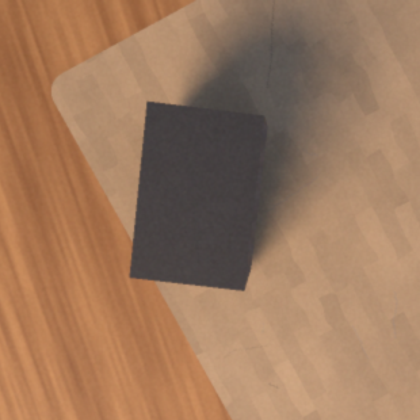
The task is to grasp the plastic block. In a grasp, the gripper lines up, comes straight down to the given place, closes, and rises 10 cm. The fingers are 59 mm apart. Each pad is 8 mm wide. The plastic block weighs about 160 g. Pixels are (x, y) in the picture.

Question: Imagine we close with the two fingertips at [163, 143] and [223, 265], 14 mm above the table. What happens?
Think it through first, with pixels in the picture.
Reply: Way in: a finger hits the plastic block at [153, 129].
Answer: A finger hits the plastic block on the way in.
